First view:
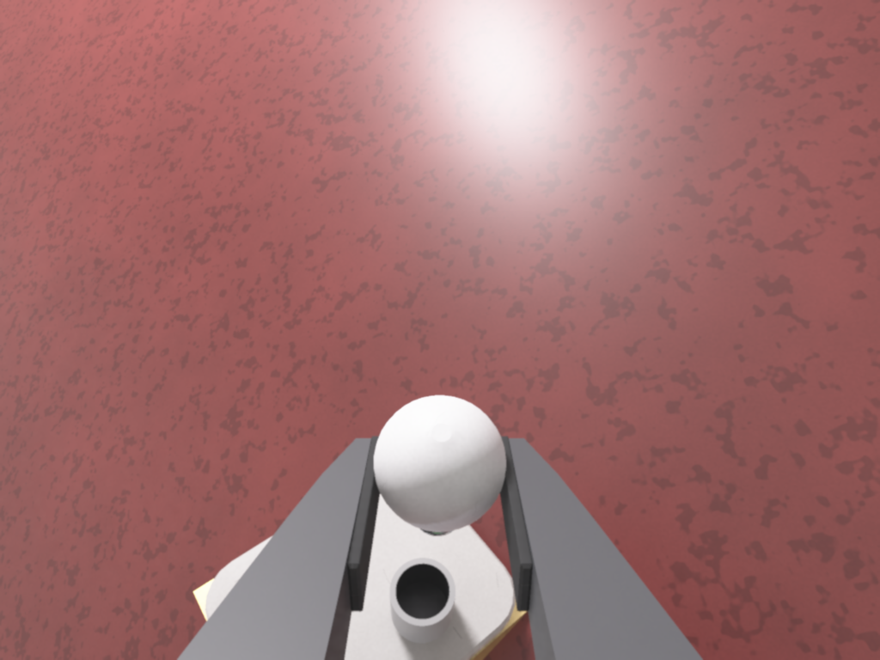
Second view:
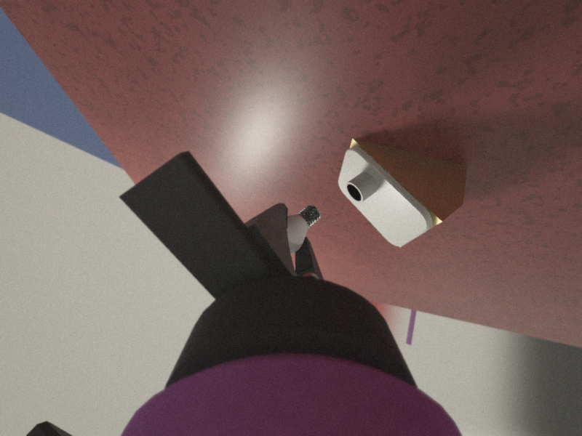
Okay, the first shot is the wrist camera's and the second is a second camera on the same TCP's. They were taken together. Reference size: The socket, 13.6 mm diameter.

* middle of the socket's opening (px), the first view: x=422, y=590
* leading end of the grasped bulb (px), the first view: x=437, y=510
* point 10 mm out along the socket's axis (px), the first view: x=423, y=574
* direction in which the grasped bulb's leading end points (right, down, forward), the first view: [-0.02, 0.60, 0.80]
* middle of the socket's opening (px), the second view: x=354, y=192
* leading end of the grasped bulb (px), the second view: x=314, y=210
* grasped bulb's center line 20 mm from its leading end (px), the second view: x=292, y=229
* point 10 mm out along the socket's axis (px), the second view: x=342, y=200
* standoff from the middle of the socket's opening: 28 mm
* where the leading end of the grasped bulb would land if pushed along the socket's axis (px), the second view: x=346, y=188
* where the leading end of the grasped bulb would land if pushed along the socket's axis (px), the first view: x=434, y=562
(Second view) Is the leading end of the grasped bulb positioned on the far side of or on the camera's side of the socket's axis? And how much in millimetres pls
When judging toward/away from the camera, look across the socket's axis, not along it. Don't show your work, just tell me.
far side, 6 mm
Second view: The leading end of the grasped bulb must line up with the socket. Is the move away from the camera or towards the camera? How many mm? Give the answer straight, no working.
towards, 6 mm
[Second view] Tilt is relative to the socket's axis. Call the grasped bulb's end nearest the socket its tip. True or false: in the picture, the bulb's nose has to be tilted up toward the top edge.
False
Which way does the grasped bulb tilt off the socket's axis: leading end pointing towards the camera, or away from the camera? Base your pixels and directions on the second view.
away
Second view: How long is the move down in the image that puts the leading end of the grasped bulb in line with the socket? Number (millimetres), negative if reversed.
+5
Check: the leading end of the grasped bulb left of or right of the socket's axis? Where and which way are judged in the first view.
right
